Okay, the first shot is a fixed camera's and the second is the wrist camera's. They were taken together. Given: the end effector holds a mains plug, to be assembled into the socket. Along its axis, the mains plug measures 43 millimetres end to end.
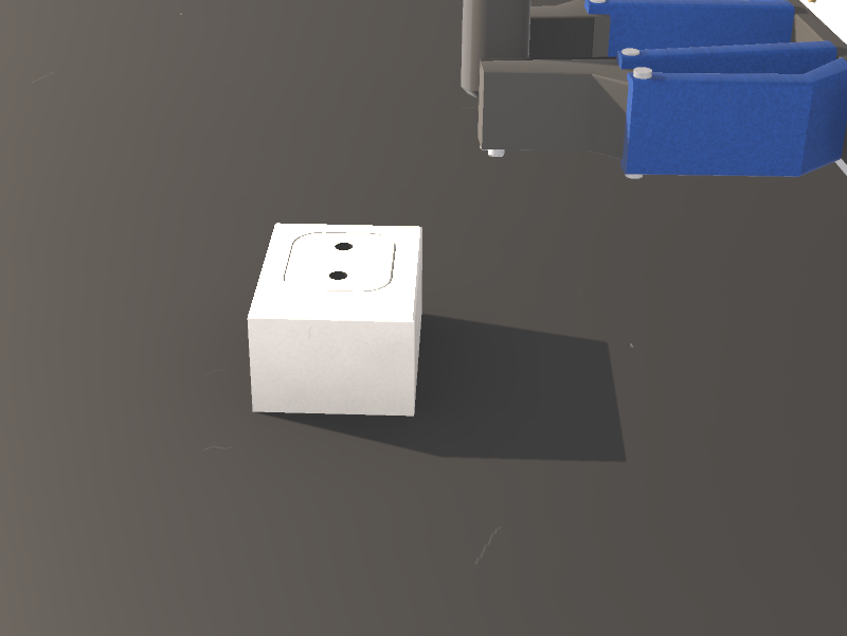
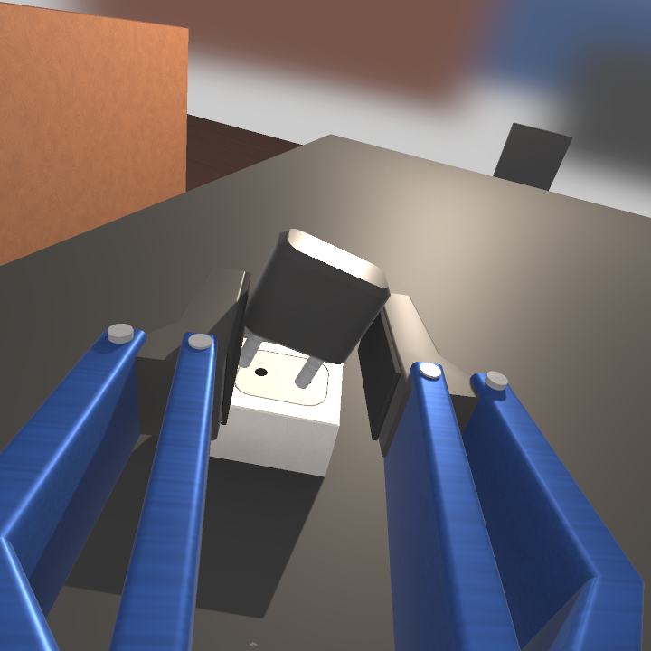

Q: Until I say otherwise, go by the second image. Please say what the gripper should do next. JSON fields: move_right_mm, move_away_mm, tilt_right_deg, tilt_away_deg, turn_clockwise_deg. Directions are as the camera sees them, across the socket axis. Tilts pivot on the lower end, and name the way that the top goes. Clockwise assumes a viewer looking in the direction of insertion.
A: {"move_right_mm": 4.1, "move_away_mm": 42.4, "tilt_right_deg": -17, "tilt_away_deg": 1, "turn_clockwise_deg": 6}
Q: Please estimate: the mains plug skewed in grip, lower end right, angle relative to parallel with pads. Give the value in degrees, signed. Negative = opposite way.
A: -17
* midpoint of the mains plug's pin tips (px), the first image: (491, 152)
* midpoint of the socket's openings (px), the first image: (341, 260)
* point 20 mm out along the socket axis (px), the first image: (339, 197)
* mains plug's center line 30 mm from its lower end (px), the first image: (494, 42)
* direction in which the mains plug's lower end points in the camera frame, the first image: [-0.02, 0.98, 0.21]
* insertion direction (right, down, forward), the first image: [-0.01, 0.88, 0.48]
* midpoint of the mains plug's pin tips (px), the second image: (271, 374)
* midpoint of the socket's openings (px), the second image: (283, 376)
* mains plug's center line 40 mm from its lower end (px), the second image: (333, 268)
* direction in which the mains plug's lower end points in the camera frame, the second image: [-0.46, 0.73, 0.50]
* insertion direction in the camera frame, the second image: [-0.18, 0.82, 0.54]
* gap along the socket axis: 35.2 mm
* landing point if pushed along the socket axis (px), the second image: (259, 453)
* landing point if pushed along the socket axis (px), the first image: (487, 267)
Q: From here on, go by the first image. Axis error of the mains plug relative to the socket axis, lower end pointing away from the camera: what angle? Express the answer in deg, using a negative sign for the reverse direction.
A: -17
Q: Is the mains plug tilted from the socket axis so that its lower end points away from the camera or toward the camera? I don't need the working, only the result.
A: toward
